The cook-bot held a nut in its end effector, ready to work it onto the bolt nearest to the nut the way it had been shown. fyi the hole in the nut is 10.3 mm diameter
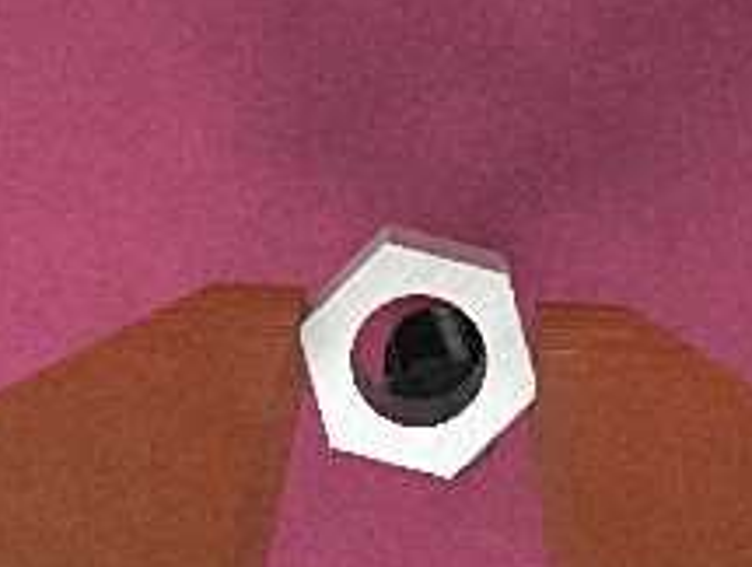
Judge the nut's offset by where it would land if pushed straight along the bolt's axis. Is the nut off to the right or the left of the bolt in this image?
The left

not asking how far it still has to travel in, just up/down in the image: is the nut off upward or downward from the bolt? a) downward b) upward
b

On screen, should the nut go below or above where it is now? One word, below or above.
below
